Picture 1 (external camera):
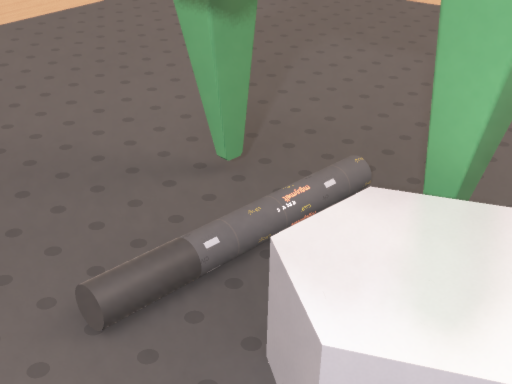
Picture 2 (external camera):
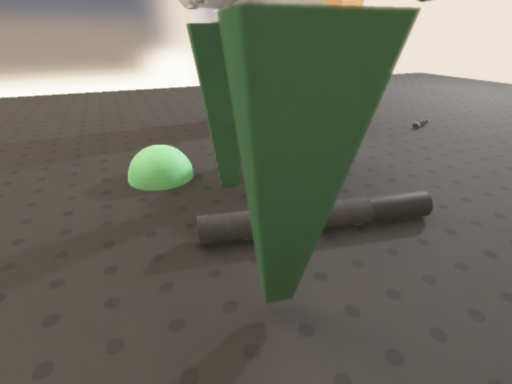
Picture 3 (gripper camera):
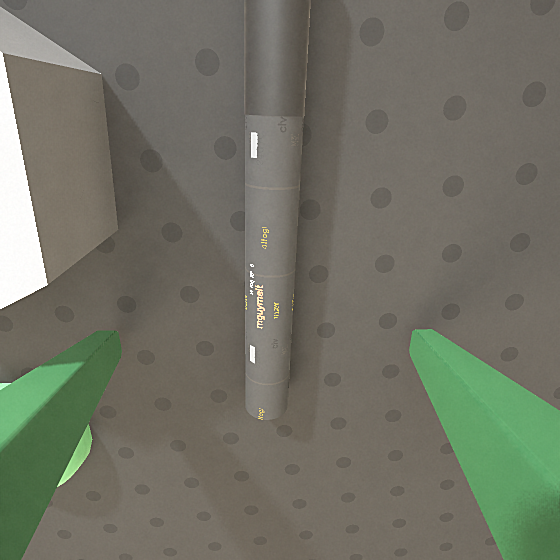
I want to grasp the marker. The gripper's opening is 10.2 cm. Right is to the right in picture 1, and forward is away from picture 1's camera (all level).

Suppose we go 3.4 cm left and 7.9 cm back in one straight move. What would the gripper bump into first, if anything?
The hexagonal solid steel block
